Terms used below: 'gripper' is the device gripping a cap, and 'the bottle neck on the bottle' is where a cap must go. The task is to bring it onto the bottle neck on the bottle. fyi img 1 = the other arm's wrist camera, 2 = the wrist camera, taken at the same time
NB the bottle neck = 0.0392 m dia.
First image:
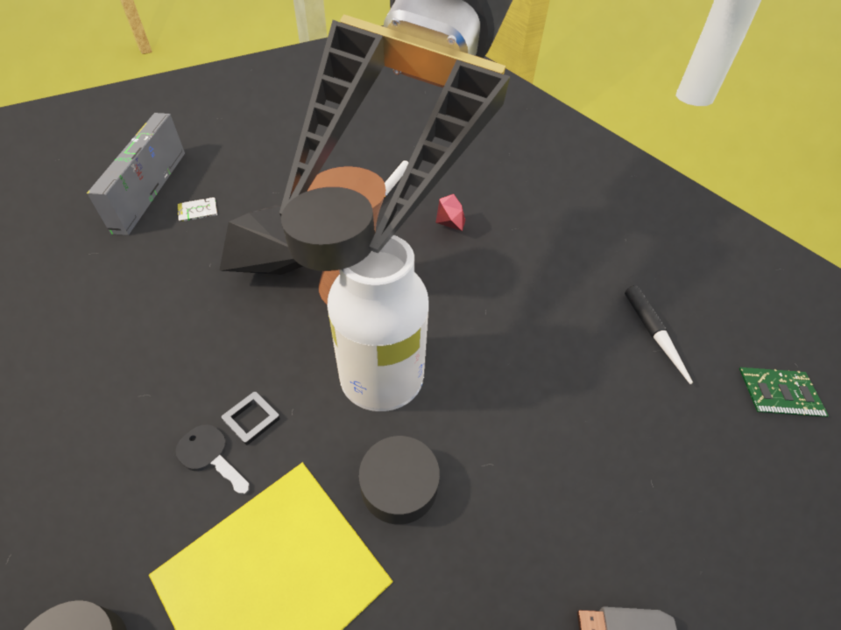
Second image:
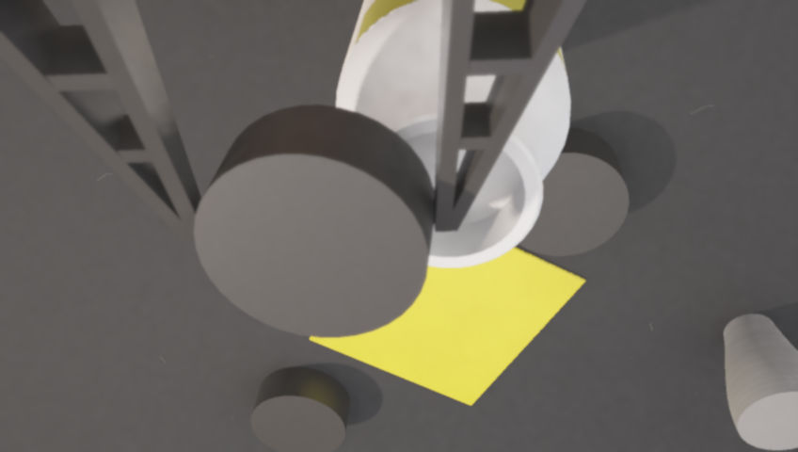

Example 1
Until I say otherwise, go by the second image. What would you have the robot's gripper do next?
Shift the cap 24.5 mm right and 3.9 mm to the near side. Then push it straight on.
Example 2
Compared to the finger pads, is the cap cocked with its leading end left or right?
Right
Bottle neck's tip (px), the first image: (376, 256)
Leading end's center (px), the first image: (332, 241)
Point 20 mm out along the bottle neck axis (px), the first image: (374, 225)
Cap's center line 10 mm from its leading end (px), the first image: (329, 226)
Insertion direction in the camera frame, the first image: [-0.03, 0.64, 0.76]
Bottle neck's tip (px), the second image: (447, 198)
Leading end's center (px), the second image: (328, 199)
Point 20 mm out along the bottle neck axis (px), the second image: (444, 259)
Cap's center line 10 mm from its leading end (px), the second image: (318, 229)
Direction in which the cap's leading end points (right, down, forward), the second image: [0.11, -0.61, 0.78]
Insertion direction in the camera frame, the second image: [0.08, -0.60, 0.79]
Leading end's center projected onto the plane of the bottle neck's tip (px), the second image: (329, 194)
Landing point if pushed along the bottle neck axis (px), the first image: (332, 243)
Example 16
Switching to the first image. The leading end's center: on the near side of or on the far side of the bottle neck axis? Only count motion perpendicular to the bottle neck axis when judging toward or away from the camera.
Far side
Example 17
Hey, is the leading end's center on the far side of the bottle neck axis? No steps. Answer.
Yes
